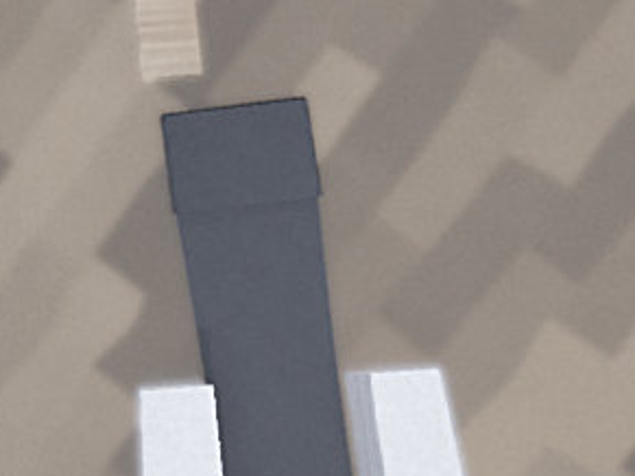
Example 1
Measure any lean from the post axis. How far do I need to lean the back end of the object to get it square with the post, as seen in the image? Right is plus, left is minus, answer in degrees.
-2°
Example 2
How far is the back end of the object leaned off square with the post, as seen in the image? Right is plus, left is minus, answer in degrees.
2°
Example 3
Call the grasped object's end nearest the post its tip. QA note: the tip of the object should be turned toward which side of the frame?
Right
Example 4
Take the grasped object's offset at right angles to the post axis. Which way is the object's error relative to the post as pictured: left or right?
Right
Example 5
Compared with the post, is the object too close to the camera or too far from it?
Too close
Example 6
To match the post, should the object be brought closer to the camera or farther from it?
Farther
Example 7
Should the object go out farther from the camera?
Yes
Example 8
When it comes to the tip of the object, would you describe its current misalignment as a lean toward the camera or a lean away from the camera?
Toward
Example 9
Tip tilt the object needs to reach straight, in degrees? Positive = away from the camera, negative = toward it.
+11°
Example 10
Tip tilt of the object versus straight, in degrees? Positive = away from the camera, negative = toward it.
-11°
